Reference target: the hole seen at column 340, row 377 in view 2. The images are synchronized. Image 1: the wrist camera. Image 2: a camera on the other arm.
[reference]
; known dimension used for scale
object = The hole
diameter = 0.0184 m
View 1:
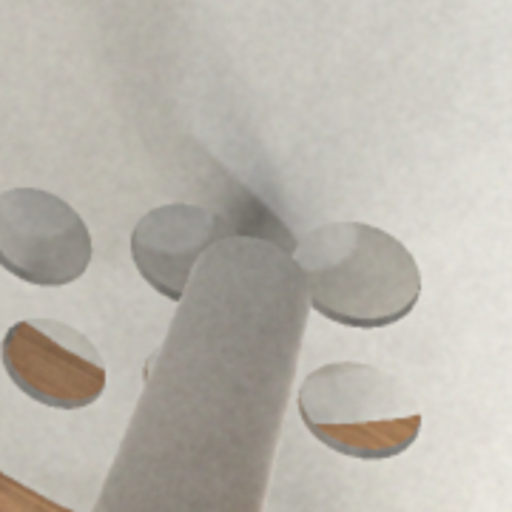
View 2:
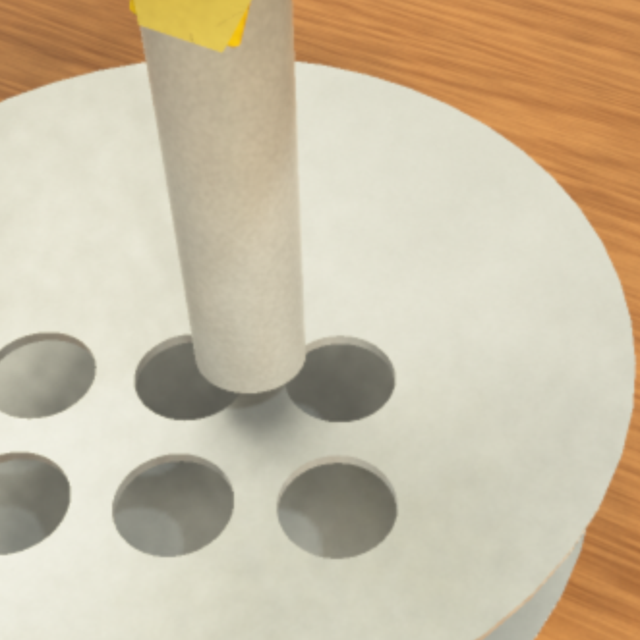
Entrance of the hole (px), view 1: (355, 275)
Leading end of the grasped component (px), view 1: (250, 291)
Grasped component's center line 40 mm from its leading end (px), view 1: (184, 495)
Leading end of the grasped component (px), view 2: (250, 352)
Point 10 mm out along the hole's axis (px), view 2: (339, 337)
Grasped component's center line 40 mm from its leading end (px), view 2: (227, 127)
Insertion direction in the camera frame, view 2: [-0.01, 0.54, 0.84]
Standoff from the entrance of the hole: 6 mm
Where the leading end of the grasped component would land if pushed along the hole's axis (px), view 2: (254, 377)
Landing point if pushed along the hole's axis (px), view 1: (258, 264)

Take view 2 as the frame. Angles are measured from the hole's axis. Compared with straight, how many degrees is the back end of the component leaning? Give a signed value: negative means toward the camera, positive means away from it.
+5°

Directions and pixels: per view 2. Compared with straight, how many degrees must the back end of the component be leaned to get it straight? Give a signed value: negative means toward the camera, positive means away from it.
-5°

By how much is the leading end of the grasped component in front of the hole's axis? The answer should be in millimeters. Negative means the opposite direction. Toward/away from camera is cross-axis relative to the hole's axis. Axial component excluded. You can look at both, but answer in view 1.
-3

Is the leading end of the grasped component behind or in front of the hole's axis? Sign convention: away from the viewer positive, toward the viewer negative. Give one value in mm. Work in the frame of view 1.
3
